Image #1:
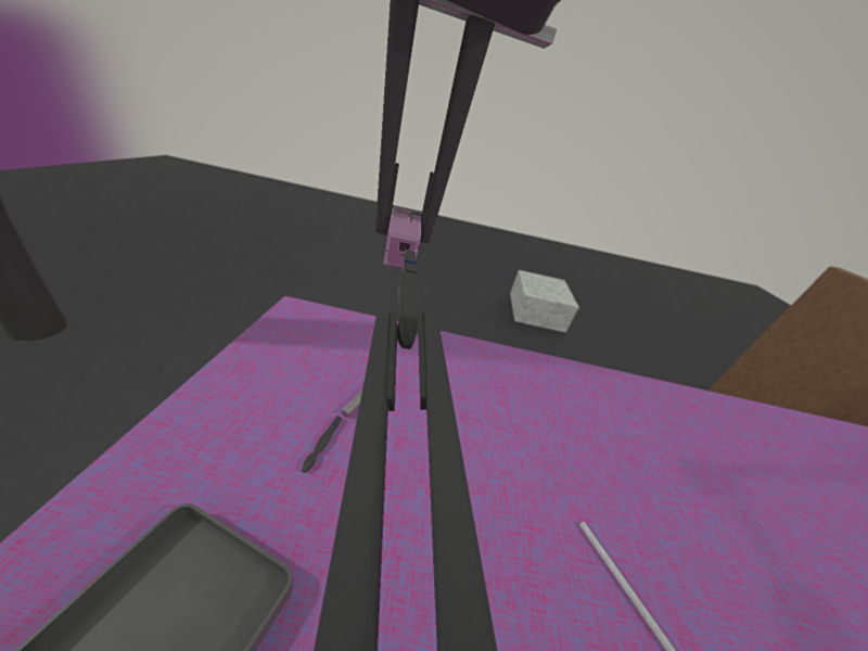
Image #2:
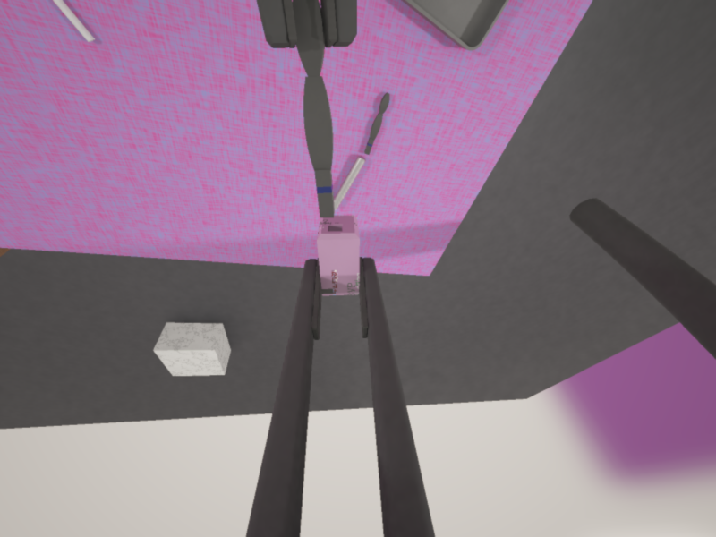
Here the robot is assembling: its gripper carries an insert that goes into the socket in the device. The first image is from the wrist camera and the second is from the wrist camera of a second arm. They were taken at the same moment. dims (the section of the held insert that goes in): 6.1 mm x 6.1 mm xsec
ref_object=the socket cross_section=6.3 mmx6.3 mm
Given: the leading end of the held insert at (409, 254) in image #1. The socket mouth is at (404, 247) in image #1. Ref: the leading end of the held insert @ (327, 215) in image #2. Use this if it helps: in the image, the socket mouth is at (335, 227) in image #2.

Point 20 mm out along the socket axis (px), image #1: (402, 267)
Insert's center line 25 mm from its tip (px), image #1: (408, 281)
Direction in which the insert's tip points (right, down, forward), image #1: [-0.04, -0.70, 0.71]
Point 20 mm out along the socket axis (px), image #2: (333, 183)
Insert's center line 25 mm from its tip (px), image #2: (321, 153)
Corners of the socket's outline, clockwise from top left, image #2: (328, 224), (342, 224), (342, 230), (328, 231)
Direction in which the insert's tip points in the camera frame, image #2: [0.02, 0.80, 0.60]
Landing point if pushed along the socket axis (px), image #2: (328, 227)
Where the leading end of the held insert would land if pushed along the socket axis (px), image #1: (409, 248)
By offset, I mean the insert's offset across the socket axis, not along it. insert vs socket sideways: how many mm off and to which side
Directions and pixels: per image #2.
3.1 mm, left
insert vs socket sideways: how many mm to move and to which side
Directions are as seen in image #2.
3.1 mm, right
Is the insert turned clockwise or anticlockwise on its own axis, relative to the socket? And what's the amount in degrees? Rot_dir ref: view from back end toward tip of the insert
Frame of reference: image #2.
Hard to tell from this view: somewhere between 24° clockwise and 5° anticlockwise. I'd look again from closer, or from another side.
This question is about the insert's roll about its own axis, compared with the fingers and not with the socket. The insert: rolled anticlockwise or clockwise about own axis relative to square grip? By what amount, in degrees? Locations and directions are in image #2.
Hard to tell from this view: probably between 34° clockwise and 6° clockwise. A closer look or another angle would help.
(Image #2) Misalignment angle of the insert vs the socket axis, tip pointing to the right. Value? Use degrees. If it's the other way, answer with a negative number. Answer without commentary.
1
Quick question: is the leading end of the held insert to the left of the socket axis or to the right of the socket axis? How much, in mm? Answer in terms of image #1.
3.1 mm right
